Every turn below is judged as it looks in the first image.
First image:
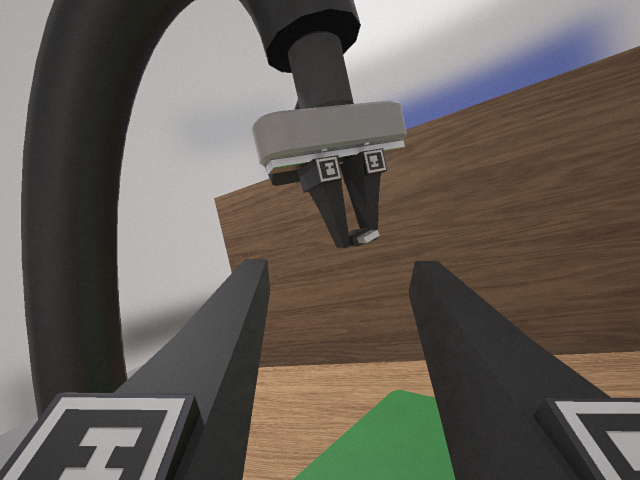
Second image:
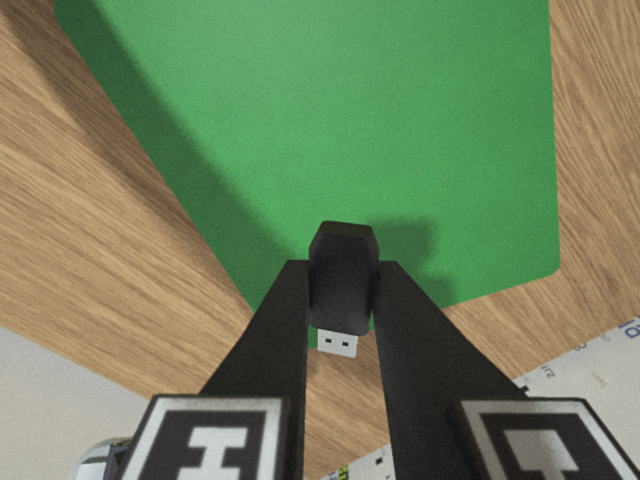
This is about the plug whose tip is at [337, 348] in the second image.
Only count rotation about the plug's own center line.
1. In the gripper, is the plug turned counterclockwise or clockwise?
counterclockwise
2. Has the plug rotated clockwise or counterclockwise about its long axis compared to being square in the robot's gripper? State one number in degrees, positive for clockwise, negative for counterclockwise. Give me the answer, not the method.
-13
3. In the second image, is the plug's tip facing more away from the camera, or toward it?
away
